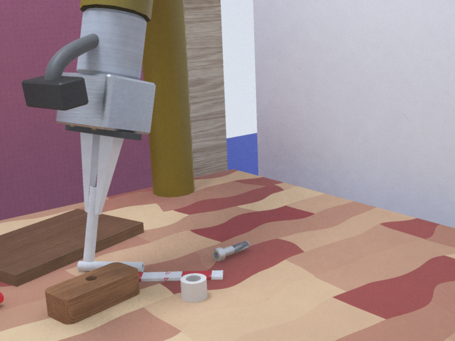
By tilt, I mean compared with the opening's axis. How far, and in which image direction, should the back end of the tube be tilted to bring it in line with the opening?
10° to the left
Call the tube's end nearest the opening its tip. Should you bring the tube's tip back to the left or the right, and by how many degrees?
The right, 10°
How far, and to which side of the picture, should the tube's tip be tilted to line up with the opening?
10° to the right
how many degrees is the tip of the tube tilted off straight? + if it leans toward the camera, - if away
+5°
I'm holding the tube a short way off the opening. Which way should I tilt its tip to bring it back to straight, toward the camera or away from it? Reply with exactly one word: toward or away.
away
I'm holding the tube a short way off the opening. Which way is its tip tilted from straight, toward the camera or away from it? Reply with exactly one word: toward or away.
toward
